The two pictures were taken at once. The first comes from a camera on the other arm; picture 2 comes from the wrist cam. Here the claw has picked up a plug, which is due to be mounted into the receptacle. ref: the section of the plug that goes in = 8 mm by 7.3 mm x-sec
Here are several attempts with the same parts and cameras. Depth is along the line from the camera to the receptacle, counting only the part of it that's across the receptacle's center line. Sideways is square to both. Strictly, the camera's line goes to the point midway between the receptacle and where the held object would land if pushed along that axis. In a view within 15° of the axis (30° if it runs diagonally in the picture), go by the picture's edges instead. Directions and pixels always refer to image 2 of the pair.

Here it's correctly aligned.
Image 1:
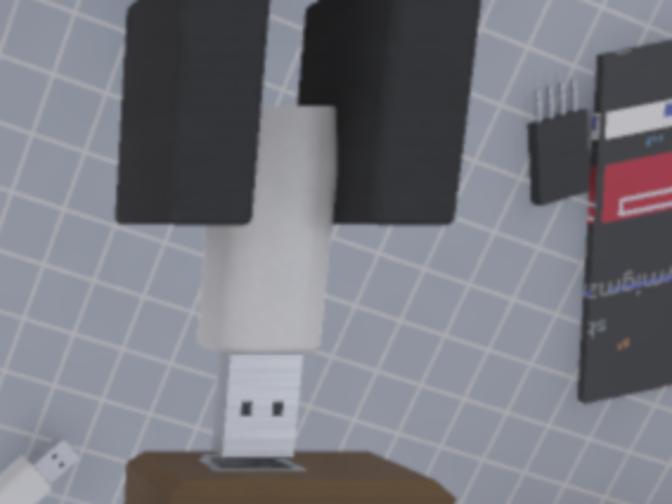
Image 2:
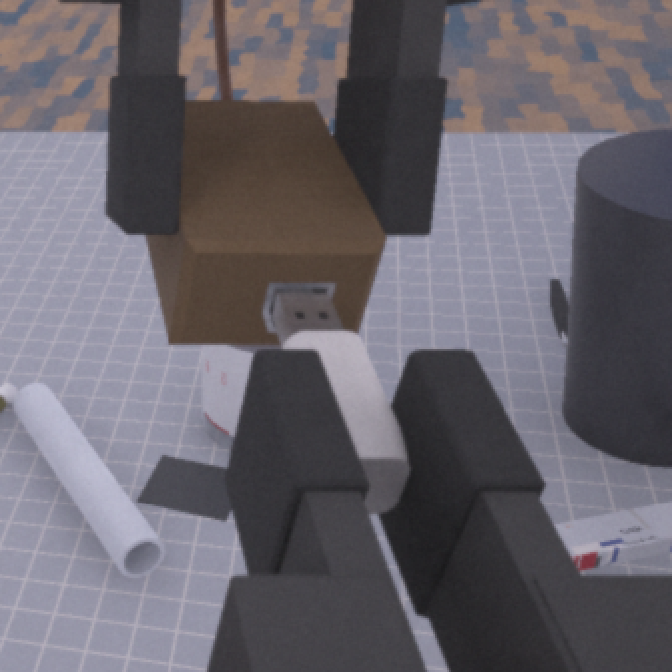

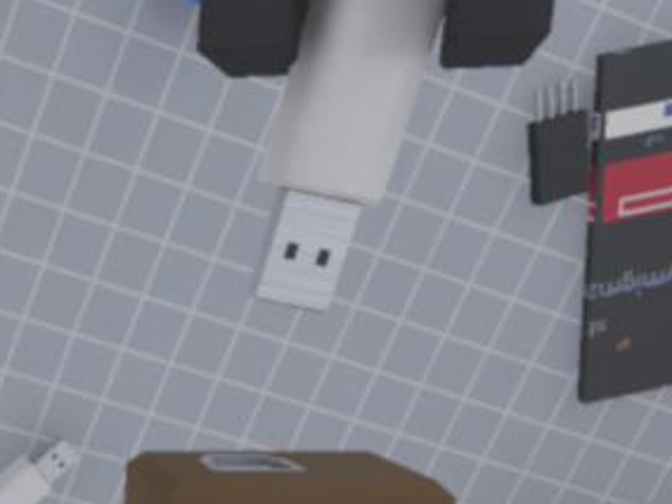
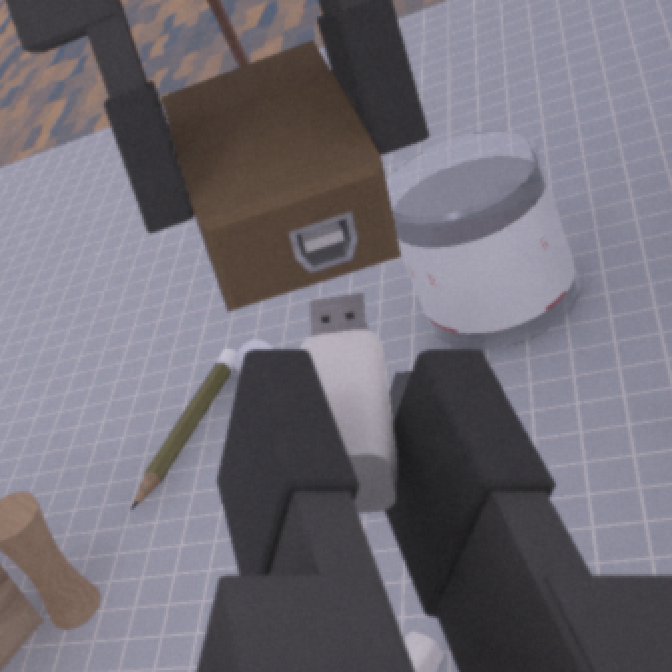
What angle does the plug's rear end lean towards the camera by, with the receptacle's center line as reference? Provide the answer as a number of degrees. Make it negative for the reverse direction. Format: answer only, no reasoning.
6.3
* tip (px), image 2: (339, 314)
